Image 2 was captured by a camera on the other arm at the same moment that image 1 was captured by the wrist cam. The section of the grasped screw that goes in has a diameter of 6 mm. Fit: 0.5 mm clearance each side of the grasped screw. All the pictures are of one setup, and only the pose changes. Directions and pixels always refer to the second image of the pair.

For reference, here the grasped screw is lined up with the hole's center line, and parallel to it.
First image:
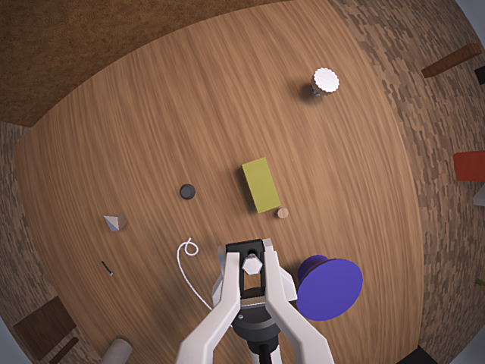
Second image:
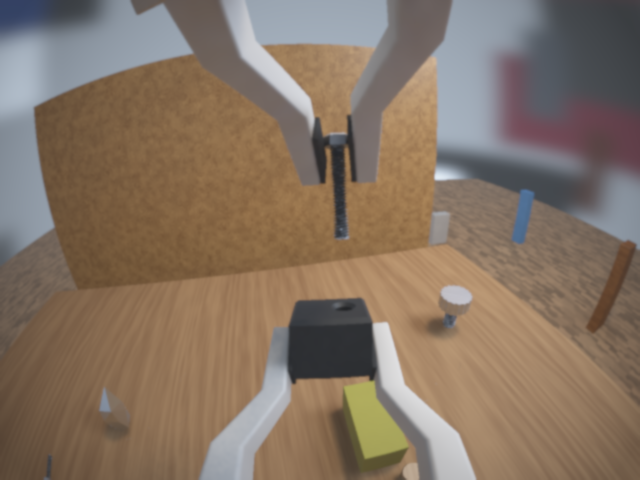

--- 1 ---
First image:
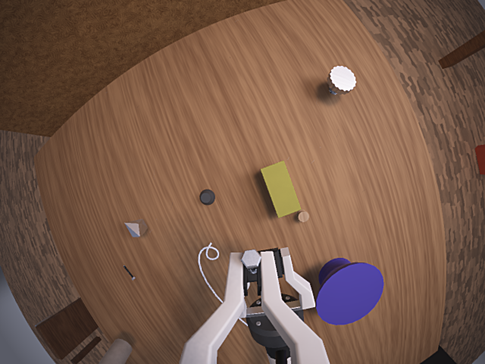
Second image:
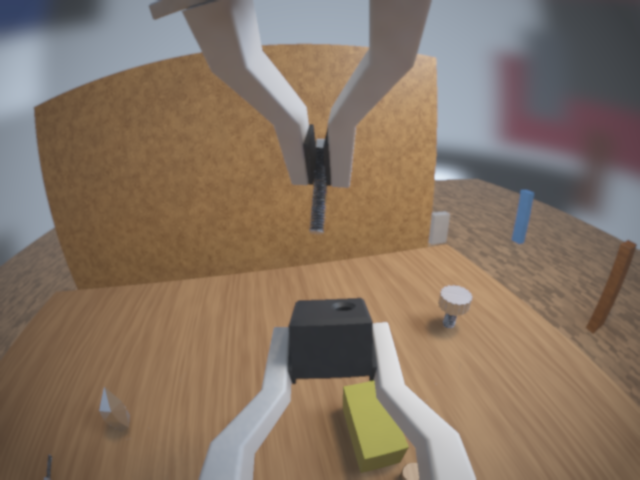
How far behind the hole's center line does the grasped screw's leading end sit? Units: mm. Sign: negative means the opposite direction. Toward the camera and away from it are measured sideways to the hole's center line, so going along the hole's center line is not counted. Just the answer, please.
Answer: 2.4

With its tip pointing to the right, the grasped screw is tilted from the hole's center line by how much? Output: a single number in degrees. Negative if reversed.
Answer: -7

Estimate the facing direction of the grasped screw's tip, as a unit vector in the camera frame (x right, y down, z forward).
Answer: [-0.08, 0.98, -0.18]
